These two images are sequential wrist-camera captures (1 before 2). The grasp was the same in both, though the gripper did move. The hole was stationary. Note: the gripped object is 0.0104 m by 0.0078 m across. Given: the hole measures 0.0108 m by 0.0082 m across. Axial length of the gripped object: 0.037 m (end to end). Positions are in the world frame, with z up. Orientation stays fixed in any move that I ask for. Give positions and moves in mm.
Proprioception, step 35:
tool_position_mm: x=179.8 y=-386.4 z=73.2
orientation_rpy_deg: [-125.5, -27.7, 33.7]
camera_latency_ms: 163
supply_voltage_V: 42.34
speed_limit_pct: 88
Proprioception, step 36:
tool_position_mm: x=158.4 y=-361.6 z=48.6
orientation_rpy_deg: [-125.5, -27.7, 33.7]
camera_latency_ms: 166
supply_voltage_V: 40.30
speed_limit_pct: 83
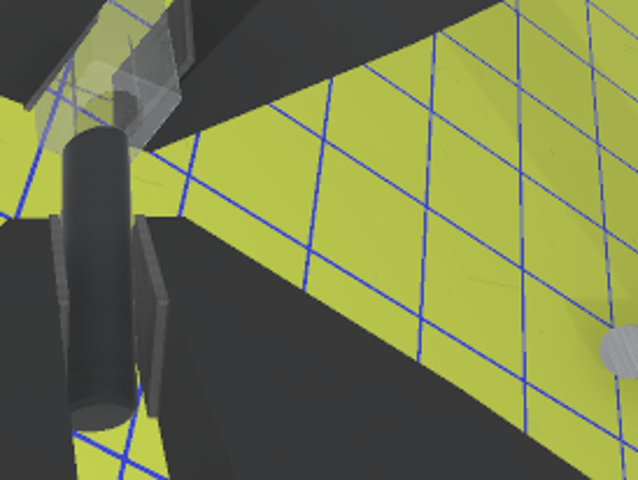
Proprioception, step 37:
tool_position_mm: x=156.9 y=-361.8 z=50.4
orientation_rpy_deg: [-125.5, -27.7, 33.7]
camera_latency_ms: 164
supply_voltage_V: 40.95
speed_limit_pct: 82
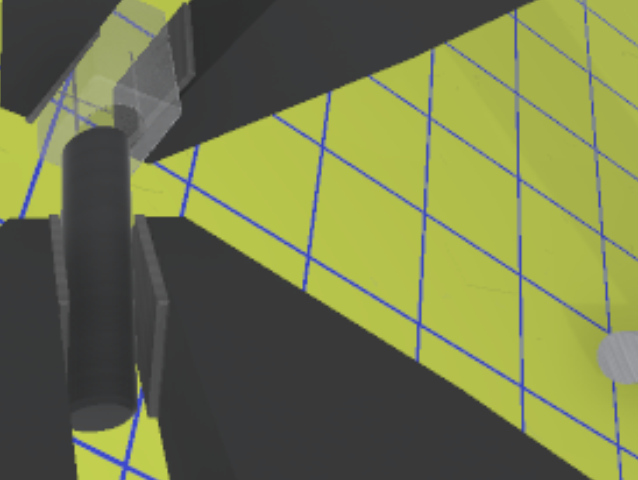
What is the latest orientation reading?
[-125.5, -27.7, 33.7]
